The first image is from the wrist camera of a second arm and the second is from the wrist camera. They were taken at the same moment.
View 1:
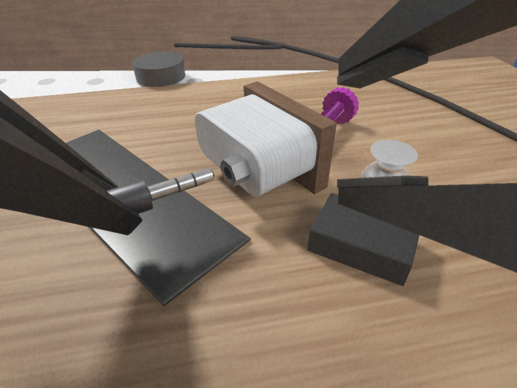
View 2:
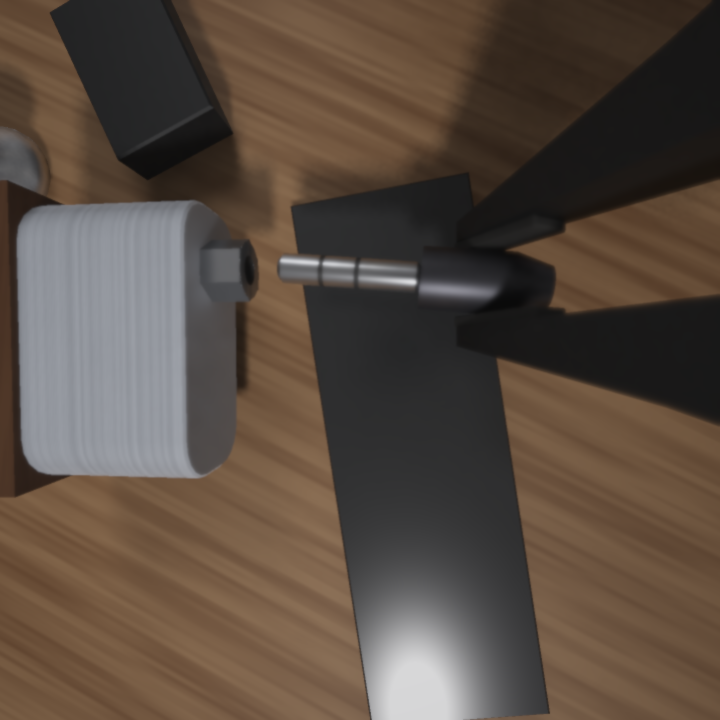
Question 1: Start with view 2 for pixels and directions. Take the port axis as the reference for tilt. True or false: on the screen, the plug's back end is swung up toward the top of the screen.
False
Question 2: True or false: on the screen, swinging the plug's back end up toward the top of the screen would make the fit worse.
False
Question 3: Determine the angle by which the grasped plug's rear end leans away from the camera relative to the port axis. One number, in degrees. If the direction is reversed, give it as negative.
-4
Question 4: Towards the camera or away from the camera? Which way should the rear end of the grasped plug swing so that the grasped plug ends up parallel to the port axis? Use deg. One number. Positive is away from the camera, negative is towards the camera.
4
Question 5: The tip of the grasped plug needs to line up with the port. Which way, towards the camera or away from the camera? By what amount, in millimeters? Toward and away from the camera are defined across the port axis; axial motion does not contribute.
3.2 mm away
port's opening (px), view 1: (227, 173)
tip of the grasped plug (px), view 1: (212, 174)
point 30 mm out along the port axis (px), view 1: (169, 199)
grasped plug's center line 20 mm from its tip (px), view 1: (170, 187)
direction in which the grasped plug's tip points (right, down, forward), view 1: [0.85, -0.31, 0.43]
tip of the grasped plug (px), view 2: (280, 267)
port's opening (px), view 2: (249, 270)
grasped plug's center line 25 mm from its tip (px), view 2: (396, 276)
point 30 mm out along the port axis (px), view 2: (383, 267)
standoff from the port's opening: 8.0 mm
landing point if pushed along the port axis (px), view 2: (244, 268)
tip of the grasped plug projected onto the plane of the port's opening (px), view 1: (227, 167)
